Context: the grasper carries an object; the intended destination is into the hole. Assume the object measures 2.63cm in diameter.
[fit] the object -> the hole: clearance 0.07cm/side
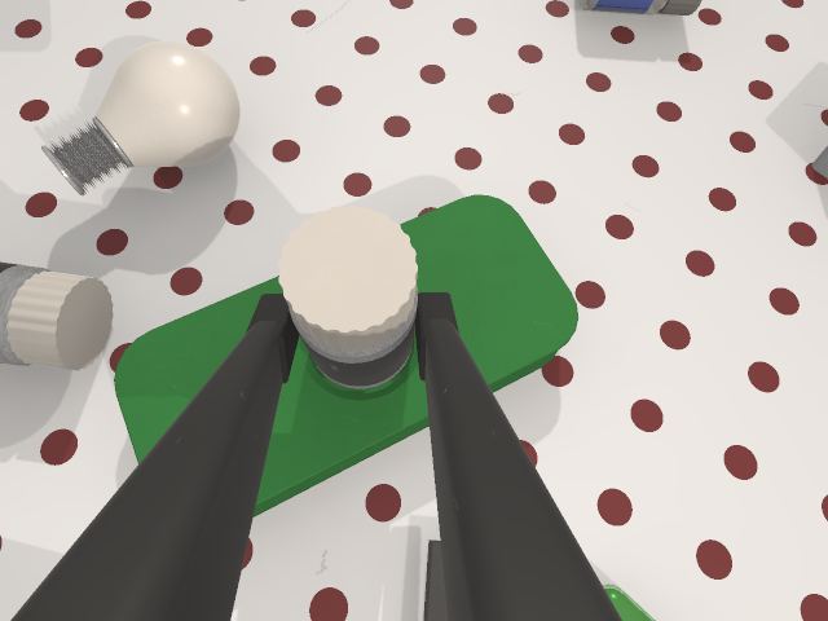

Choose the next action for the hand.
It's lined up and straight, so guide it straight in.

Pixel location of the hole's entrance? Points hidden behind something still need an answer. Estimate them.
(361,340)

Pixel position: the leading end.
(361,339)

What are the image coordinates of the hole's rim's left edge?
(308,347)

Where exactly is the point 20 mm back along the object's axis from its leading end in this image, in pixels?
(357,314)

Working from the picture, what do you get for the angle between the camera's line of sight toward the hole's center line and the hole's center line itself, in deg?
19

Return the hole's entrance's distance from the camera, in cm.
14.5 cm

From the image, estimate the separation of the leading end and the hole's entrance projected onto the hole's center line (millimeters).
1.5

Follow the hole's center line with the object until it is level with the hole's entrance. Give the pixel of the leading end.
(361,341)

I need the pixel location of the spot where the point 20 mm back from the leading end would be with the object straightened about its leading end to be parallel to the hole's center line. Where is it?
(357,311)
